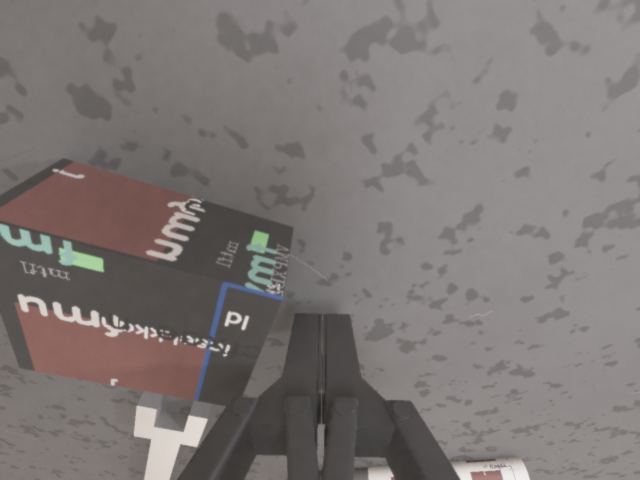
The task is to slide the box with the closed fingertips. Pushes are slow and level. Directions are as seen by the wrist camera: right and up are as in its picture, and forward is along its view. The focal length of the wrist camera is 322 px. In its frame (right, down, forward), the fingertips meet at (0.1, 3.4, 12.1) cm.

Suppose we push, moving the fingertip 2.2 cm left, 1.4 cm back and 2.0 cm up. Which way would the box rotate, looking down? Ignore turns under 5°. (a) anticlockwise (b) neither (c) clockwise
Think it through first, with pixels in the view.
The push goes from (322, 331) to (256, 282).
In the view, it goes mostly left.
The center of mass is at (159, 296). Projected to the push's height, it's at (163, 289).
The push's line passes above the center of mass.
Pushing left, above the center of mass, turns it counterclockwise.
Answer: a
